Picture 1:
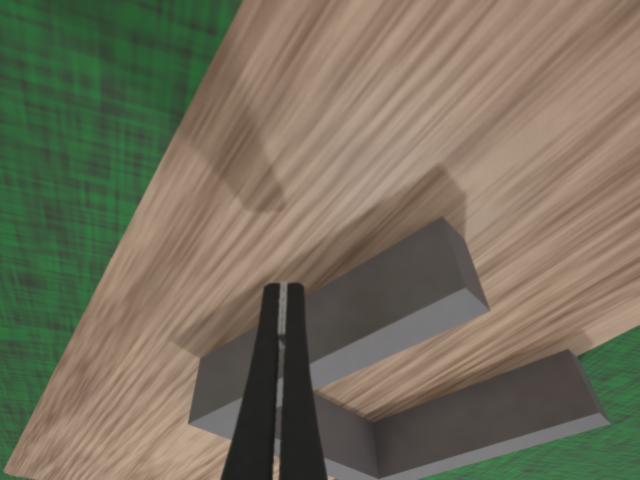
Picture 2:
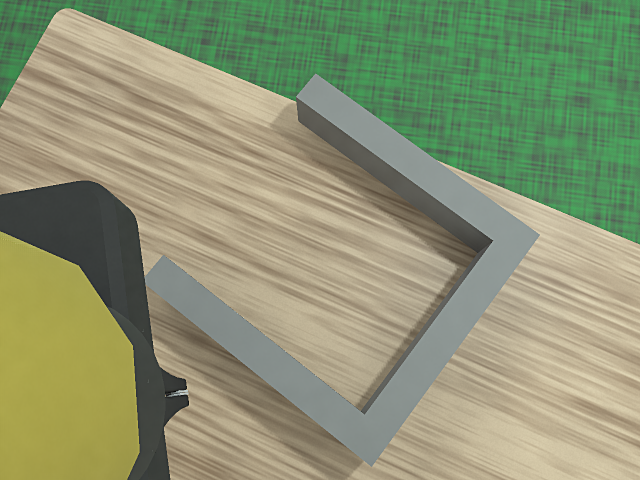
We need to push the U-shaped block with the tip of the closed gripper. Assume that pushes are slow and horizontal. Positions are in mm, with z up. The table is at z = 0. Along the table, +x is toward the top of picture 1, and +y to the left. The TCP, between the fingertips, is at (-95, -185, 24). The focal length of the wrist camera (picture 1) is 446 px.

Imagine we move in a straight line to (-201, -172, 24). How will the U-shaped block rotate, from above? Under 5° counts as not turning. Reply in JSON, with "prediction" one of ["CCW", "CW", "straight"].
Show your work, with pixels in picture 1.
The push goes from (284, 289) to (270, 428).
In picture 1, it goes mostly down.
The center of mass is at (371, 401). Projected to the push's height, it's at (372, 417).
The push's line passes left of the center of mass.
Pushing down, left of the center of mass, turns it counterclockwise.
Answer: {"prediction": "CCW"}
